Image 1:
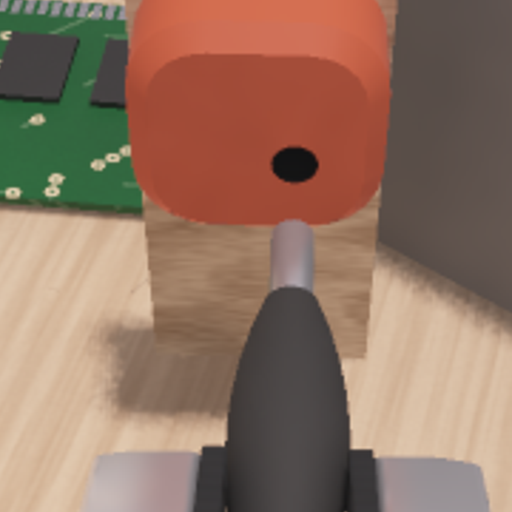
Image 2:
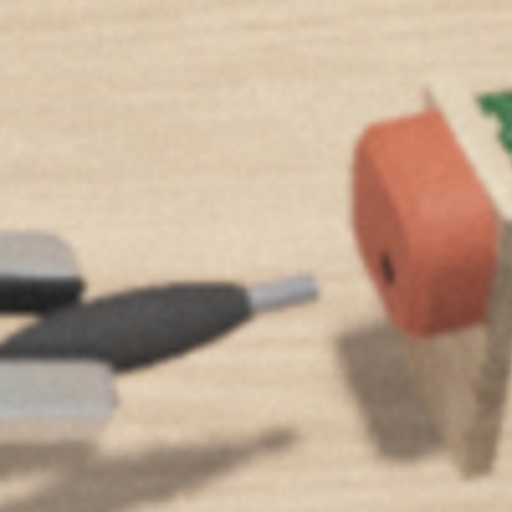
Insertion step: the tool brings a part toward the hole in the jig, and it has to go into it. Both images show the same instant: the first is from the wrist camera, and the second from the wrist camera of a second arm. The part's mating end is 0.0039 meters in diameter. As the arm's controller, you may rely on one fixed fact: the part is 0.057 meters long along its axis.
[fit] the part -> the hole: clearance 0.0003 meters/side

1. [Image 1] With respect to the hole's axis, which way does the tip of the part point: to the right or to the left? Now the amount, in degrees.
0 degrees

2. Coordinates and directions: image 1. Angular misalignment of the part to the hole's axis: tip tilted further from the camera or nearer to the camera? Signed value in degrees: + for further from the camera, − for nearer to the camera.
0
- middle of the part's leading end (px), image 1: (293, 235)
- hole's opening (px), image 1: (294, 165)
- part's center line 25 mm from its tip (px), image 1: (287, 458)
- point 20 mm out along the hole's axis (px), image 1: (291, 321)
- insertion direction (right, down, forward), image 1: [0.01, -0.77, 0.63]
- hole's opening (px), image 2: (387, 268)
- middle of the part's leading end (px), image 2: (315, 286)
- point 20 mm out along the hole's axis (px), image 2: (231, 305)
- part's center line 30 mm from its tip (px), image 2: (74, 344)
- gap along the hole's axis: 0.93 cm
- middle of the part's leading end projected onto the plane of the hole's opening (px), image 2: (387, 268)
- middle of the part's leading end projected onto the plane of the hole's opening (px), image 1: (294, 165)
